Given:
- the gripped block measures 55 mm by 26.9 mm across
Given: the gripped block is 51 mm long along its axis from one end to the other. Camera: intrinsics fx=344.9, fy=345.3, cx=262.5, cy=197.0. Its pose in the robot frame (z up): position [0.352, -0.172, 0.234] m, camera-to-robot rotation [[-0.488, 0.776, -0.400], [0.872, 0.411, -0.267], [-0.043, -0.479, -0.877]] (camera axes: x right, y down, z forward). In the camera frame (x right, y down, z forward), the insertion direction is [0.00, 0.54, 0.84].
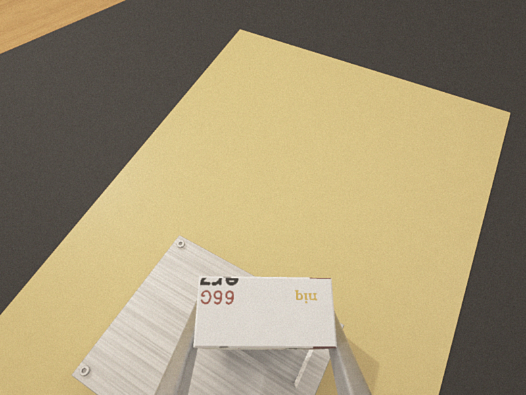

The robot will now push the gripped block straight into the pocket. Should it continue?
Not yet. Swing the gripped block's rear end 3° to the left and 9° toward the top of the picture, pivoting on its leading end. Turn it 29° clockwise, as seen from its rear end. Then slide it straight in.
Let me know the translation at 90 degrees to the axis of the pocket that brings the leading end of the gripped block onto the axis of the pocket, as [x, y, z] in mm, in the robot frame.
[-0.2, 0.3, 0.0]
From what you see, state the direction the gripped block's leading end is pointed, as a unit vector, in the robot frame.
[-0.02, -0.11, -0.99]
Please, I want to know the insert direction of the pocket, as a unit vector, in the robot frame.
[0.09, 0.00, -1.00]
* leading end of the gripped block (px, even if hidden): (260, 321)
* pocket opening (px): (261, 331)
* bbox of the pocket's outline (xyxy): [206, 286, 316, 382]
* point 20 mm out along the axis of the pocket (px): (261, 322)
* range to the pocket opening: 21.6 cm
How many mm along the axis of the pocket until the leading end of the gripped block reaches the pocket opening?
Can't tell exactly from nearly end-on: probably 17 to 40 mm. A look from the side would help.
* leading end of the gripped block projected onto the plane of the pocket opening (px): (261, 331)
